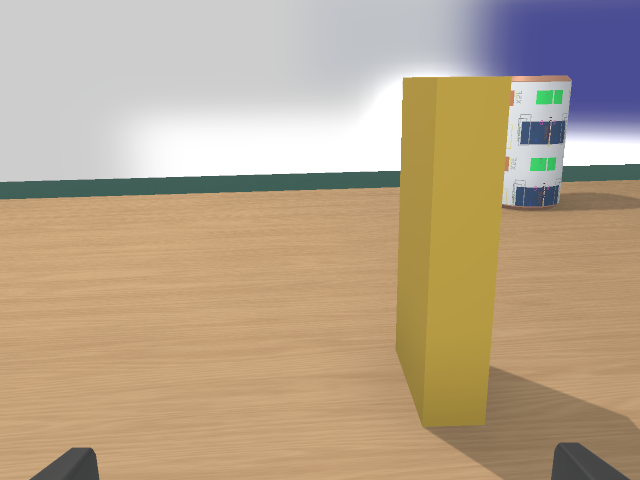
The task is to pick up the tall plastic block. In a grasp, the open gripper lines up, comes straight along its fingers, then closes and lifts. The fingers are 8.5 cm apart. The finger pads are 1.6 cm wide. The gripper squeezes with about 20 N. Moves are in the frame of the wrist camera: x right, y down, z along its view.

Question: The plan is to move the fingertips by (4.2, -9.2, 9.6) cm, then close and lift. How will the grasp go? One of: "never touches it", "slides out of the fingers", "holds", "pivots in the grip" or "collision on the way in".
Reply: holds

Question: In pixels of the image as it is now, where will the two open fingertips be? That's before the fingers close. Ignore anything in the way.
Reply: (320, 108) and (558, 105)

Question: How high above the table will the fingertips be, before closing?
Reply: 11.3 cm
